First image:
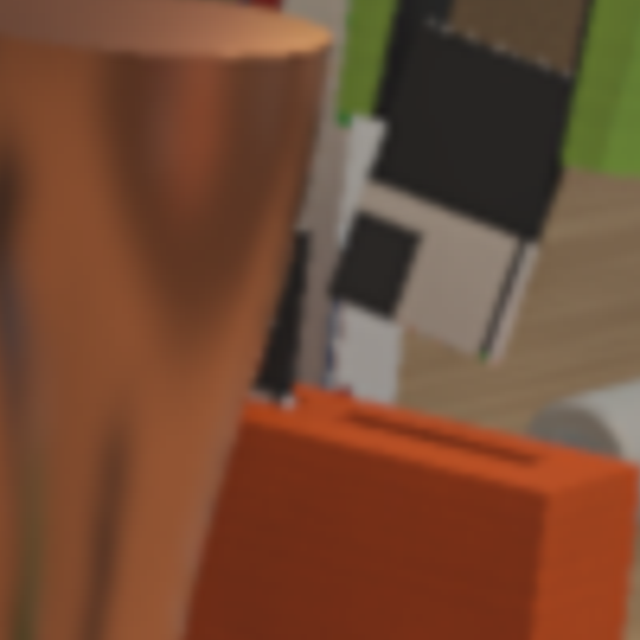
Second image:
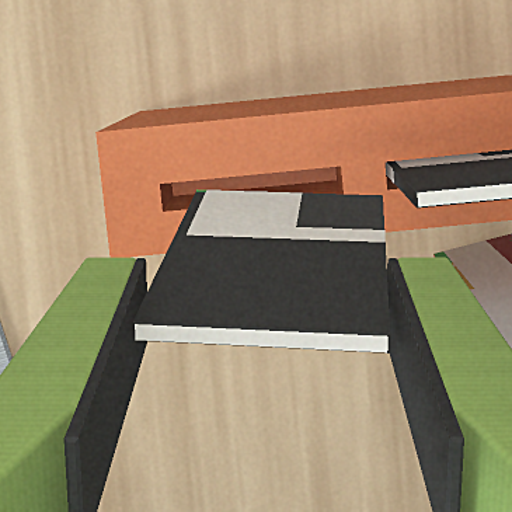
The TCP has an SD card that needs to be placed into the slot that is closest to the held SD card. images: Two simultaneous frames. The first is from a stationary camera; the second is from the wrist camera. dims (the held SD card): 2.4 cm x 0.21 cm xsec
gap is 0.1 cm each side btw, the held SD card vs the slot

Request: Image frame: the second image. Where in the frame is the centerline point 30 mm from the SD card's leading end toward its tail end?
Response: [261, 326]

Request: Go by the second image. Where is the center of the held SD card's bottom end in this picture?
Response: [289, 199]

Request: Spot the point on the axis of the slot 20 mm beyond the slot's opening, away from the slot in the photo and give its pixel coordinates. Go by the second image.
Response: [247, 217]

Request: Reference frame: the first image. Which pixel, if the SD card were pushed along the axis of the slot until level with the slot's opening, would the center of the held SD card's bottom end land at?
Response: [399, 429]

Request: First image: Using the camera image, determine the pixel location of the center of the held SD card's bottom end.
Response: [410, 329]

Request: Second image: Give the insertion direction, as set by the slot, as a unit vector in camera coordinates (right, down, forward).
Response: [0.00, -0.07, 1.00]

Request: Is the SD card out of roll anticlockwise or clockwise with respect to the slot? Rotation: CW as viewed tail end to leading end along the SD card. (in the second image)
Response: Clockwise

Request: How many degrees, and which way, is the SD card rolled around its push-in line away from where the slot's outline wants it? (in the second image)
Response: 6° clockwise.

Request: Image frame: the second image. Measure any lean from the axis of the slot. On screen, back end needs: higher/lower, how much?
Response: Higher, 13°

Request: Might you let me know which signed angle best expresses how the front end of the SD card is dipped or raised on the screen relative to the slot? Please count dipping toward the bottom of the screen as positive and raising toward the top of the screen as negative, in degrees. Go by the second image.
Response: -13°

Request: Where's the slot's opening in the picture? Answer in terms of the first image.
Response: [438, 438]

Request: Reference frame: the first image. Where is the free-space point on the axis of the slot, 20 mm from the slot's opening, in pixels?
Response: [458, 257]

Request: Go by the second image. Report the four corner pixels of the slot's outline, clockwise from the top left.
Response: [159, 183], [341, 166], [343, 194], [162, 211]

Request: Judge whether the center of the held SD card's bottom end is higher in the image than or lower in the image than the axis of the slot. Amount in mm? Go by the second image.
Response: Higher, 0.5 mm

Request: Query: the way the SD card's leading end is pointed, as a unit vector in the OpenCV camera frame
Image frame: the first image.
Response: [-0.32, 0.94, -0.09]

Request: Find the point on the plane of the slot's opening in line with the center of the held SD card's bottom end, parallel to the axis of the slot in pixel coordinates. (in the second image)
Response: [287, 185]

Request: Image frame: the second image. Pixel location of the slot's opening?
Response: [251, 189]

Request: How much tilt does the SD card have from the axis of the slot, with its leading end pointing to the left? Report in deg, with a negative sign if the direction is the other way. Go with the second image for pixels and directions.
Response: -6

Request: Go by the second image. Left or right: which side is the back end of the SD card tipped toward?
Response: Left

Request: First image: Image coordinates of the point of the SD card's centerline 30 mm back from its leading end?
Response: [501, 68]

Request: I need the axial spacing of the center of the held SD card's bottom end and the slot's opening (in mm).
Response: 11.0 mm
